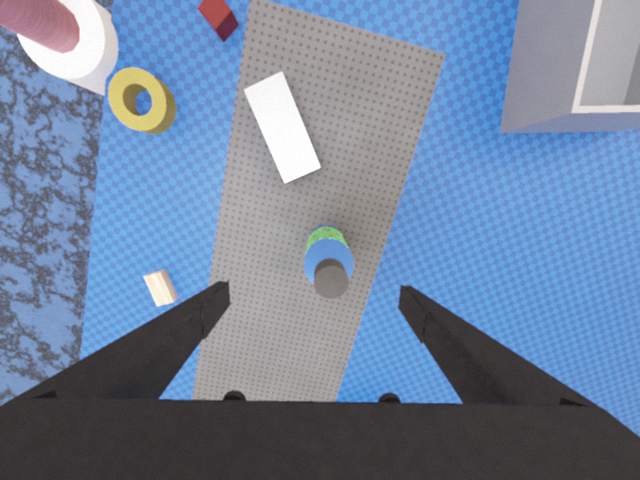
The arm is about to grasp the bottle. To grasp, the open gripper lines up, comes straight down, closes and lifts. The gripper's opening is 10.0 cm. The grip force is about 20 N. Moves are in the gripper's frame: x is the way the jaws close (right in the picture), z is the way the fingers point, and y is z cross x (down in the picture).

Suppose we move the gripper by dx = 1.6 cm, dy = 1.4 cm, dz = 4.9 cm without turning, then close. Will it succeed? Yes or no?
Yes

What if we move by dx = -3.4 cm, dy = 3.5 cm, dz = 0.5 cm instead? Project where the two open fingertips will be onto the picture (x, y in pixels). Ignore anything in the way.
(183, 337) and (339, 340)

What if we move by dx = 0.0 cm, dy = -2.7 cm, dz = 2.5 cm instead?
(241, 238) and (390, 242)

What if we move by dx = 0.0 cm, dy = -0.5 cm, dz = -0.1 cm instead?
(228, 284) and (400, 288)

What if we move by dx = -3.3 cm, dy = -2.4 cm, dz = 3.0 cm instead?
(195, 239) and (340, 243)

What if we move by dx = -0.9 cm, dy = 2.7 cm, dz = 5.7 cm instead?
(246, 290) and (363, 293)

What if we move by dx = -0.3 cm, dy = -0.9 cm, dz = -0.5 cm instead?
(219, 282) and (398, 286)

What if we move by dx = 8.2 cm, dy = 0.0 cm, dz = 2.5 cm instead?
(361, 278) and (502, 282)

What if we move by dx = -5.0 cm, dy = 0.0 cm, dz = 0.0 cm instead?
(143, 290) and (314, 294)
